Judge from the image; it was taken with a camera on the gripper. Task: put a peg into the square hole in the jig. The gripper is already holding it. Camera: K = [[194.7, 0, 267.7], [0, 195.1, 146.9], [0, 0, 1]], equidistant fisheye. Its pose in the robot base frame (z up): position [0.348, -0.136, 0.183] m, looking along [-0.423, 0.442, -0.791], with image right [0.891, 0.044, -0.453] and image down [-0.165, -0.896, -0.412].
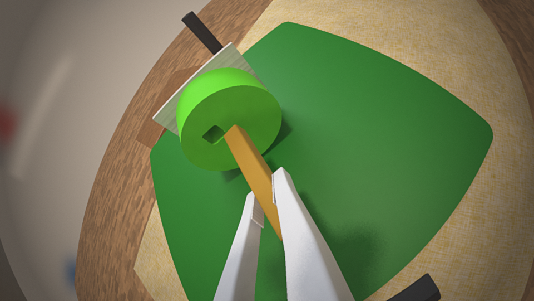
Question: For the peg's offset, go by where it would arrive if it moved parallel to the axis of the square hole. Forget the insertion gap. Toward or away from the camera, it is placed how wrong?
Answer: Too much toward the camera
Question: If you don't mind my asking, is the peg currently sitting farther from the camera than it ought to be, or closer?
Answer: closer
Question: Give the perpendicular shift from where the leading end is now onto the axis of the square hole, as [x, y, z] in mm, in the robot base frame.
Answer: [-13.9, -9.0, 4.0]
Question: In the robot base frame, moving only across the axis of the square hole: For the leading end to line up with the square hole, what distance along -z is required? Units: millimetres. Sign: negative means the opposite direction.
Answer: -4
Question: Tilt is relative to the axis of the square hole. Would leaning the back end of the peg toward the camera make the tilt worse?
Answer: No
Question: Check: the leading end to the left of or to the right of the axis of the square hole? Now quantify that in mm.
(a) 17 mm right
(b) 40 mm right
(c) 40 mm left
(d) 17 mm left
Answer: a
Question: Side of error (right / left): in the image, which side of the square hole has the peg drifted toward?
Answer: Right
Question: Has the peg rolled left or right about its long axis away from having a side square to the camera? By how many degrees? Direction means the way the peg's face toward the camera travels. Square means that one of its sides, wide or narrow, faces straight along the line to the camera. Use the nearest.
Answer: 22° left
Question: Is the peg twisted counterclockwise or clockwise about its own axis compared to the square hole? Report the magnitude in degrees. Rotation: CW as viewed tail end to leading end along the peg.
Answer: 6° counterclockwise
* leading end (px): (234, 133)
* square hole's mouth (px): (214, 135)
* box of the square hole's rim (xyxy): [201, 124, 227, 145]
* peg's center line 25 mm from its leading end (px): (246, 153)
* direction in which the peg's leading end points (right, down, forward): [-0.47, -0.68, 0.56]
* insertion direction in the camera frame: [-0.45, -0.66, 0.60]
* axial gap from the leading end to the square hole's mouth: 12 mm
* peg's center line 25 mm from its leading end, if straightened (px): (245, 153)
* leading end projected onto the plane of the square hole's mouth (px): (230, 125)
